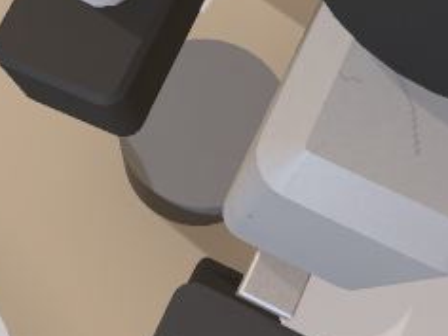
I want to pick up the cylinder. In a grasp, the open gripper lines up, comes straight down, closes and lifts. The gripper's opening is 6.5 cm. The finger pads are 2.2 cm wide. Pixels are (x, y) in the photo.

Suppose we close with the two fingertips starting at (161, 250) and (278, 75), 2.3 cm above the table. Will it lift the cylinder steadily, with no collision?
Yes.
